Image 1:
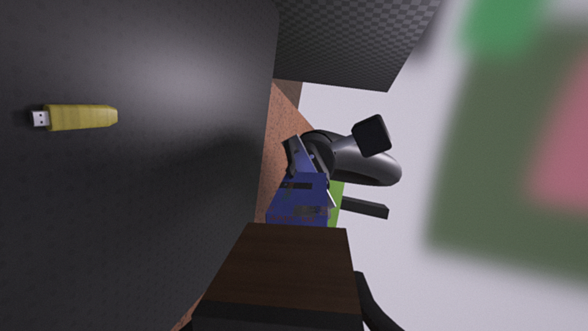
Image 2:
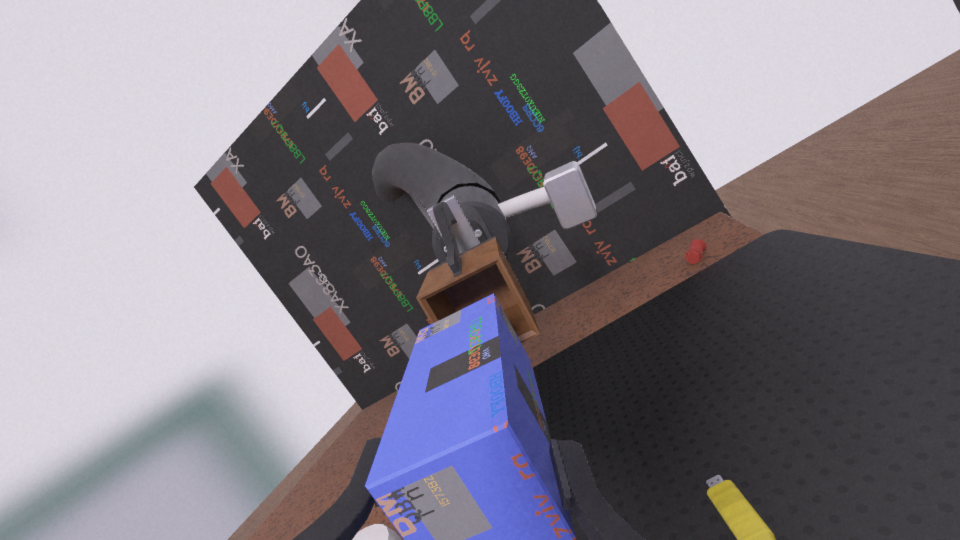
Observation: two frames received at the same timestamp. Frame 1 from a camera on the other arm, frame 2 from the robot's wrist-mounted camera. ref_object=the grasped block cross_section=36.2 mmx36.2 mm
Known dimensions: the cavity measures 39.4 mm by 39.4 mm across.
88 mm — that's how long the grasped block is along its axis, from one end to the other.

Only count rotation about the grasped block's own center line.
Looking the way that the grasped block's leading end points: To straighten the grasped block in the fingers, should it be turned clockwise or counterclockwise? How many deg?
28.8° clockwise
